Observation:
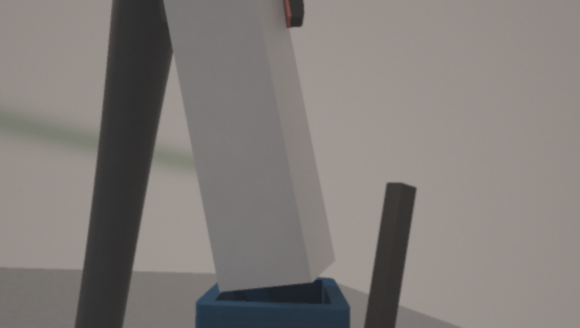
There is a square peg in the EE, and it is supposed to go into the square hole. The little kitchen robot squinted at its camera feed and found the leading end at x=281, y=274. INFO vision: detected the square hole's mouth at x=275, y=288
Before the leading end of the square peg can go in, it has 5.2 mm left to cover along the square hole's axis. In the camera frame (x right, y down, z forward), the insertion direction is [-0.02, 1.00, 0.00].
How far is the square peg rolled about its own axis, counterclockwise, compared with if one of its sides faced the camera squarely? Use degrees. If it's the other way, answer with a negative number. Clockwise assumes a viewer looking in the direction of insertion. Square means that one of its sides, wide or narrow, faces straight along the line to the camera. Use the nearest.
-24

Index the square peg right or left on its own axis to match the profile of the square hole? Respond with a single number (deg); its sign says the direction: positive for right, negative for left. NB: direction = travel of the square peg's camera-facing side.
19

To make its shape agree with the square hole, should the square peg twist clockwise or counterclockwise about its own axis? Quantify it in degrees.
Counterclockwise, 19 deg

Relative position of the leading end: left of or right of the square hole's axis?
Right

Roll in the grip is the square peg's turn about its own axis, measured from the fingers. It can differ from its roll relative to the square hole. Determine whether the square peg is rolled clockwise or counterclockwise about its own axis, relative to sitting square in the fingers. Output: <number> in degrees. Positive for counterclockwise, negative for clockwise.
-27

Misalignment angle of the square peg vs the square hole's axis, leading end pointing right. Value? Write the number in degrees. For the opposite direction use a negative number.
12

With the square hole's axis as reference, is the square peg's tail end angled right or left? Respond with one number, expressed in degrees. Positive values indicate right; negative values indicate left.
-12
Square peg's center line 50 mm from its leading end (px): x=252, y=125
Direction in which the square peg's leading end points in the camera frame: [0.19, 0.98, -0.02]
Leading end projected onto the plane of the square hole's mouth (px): x=281, y=291
